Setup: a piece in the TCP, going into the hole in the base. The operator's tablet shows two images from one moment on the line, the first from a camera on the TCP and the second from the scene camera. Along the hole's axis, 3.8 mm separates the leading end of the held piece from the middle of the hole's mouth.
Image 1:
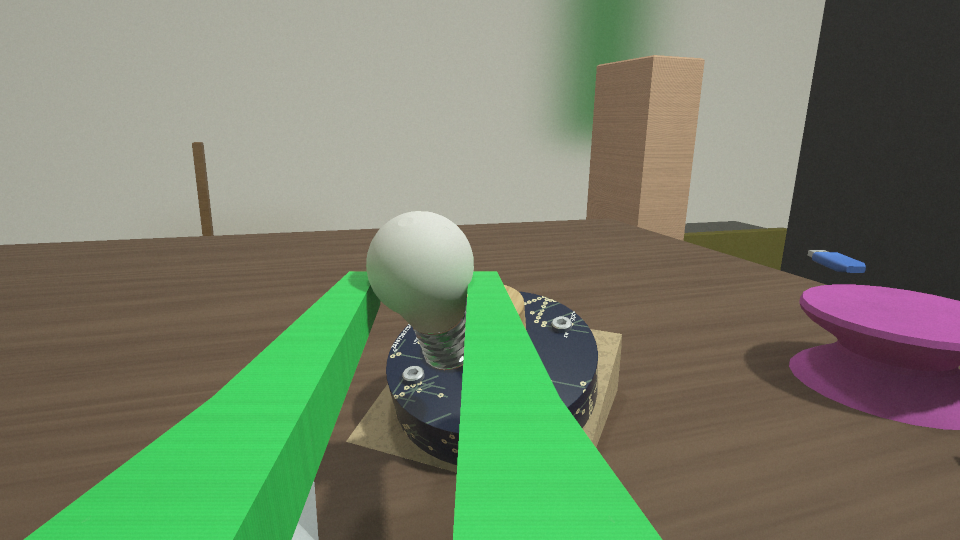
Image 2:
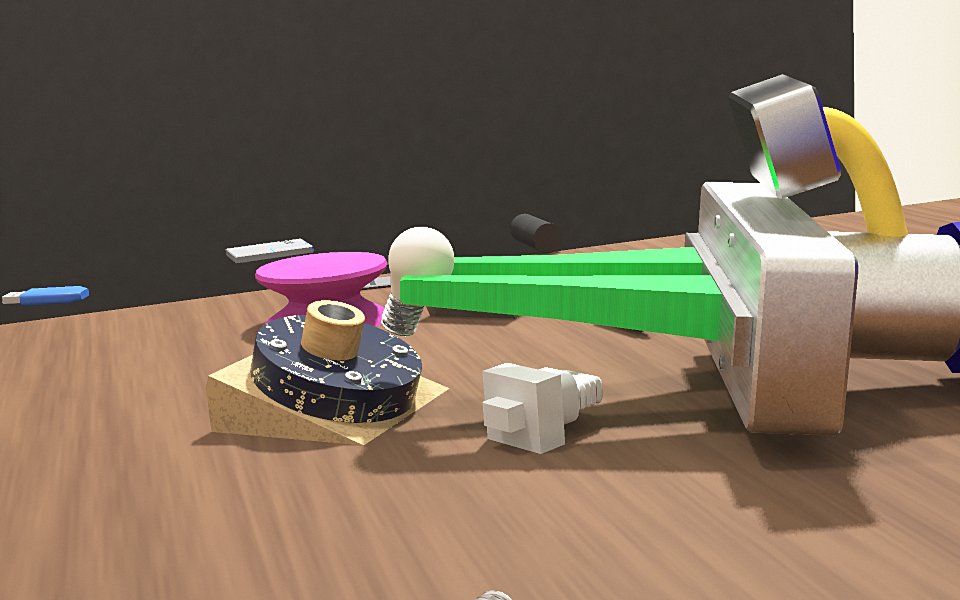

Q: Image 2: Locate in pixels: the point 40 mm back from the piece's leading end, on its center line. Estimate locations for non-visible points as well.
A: (430, 234)

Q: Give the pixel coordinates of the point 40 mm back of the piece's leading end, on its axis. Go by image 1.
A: (407, 226)

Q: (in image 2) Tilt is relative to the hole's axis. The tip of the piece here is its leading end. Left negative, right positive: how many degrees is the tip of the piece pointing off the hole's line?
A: -6°

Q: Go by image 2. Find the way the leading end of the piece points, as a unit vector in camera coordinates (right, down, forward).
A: [-0.32, 0.84, 0.43]

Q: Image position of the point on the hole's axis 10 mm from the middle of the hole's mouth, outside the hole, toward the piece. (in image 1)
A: (483, 275)

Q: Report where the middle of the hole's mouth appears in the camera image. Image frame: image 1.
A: (486, 303)

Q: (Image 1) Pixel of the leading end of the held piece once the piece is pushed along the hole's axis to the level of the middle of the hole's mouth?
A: (452, 361)

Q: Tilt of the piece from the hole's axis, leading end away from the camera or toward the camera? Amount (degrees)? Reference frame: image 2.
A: away, 6°

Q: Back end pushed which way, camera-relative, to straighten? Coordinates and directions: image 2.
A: Away from the camera.

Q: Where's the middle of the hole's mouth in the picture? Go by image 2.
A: (336, 312)

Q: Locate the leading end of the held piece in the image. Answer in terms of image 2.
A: (397, 326)

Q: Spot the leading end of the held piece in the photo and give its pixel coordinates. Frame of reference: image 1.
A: (450, 350)

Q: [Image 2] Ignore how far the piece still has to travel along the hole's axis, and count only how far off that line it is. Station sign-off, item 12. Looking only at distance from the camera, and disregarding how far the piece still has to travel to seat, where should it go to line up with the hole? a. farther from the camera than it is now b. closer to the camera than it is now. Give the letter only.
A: a

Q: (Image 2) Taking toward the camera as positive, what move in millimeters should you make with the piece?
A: -11 mm

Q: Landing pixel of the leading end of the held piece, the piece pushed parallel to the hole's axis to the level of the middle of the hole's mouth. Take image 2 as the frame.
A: (395, 335)

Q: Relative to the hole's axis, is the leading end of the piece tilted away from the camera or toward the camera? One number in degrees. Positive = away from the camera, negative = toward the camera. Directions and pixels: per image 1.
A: +6

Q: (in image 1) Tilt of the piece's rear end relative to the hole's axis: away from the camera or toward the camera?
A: toward
